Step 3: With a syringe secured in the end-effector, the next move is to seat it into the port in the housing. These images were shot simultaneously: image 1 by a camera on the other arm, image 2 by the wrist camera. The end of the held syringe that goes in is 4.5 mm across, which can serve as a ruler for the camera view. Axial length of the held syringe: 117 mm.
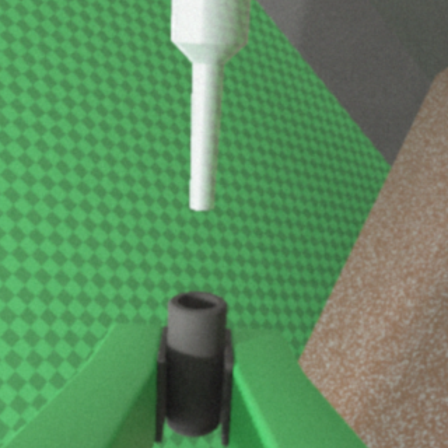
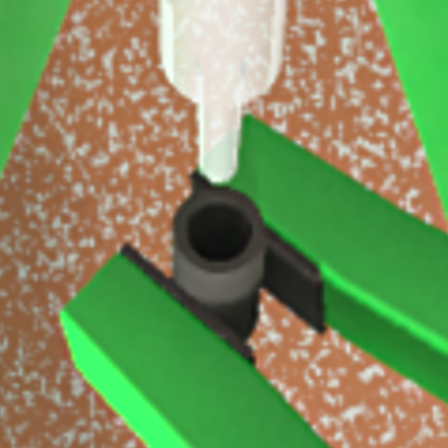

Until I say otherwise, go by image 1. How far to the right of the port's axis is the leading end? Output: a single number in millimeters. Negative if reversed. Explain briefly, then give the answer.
Leading end at (202, 207), port at (198, 301)
Gap along the axis ≈ 16.3 mm
Pushed straight in, it lands at (198, 300)
Its miss has a component of 0.1 px to the right
Scale that way ≈ 5.84 px/mm
Offset = 0.1 / 5.84 = 0.0 mm
Answer: 0.0
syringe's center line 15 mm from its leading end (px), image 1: (206, 110)
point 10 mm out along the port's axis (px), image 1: (200, 245)
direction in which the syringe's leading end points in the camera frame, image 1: [-0.03, 0.89, 0.45]
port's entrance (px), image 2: (218, 229)
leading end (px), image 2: (218, 164)
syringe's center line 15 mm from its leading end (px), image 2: (220, 98)
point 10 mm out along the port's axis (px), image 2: (219, 192)
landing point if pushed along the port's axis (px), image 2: (216, 227)
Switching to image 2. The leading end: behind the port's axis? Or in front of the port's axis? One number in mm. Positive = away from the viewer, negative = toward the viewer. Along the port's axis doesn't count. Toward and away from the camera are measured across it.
0.2
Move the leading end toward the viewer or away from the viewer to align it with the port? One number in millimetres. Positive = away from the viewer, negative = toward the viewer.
-0.2
